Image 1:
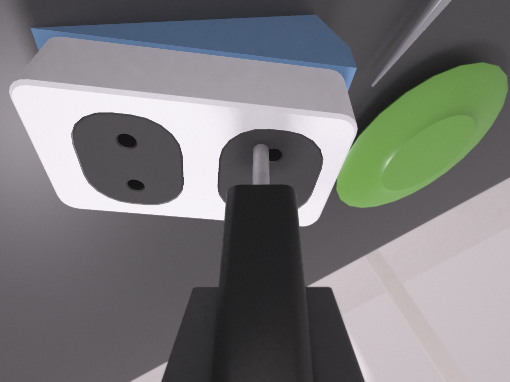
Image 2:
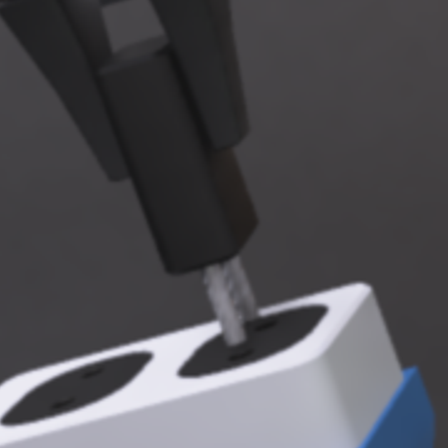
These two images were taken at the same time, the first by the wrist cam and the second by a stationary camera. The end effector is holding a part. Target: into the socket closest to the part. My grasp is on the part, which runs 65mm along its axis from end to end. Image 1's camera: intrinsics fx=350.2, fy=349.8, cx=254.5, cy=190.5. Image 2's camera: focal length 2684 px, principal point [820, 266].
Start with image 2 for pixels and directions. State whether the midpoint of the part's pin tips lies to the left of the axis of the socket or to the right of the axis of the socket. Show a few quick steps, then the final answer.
Tip at [244, 331], socket at [253, 340]
Gap along the axis ≈ 1.4 mm
Pushed straight in, it lands at [247, 337]
Its miss has a component of 5.4 px to the left
Scale that way ≈ 4.71 px/mm
Offset = 5.4 / 4.71 = 1.1 mm
Answer: left

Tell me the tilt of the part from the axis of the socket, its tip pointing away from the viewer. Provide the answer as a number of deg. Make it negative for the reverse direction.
-1

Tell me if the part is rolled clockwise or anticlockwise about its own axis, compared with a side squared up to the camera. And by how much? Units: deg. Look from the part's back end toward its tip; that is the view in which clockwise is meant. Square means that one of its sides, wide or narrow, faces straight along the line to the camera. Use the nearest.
14° clockwise

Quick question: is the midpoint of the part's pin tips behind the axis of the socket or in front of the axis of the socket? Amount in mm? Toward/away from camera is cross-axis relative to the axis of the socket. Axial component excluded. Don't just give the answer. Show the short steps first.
Image 2: tip at [244, 331], socket at [253, 340]
Image 1: tip at [261, 172], socket at [268, 177]
Let g be the gap along the axis, d the offset away from image 2's camera, and s the offset to the right in image 2
s ≈ -1.2 mm
In image 2 it looks 2.4 mm out along the axis: 0.97 g + 0.23 d = 2.4
In image 1 it looks -1.6 mm out along the axis: 0.73 g - 0.66 d - 0.15 s = -1.6
Solving: g = 1.5 mm, d = 4.3 mm
Answer: 4.3 mm behind

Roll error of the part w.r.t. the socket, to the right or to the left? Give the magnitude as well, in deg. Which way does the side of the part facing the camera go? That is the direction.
8° right
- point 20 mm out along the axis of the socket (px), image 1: [268, 231]
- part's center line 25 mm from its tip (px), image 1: [261, 241]
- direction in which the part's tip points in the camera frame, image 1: [0.01, -0.74, 0.67]
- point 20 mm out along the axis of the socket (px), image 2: [221, 255]
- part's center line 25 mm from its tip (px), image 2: [205, 224]
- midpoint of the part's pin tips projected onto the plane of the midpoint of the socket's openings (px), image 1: [261, 169]
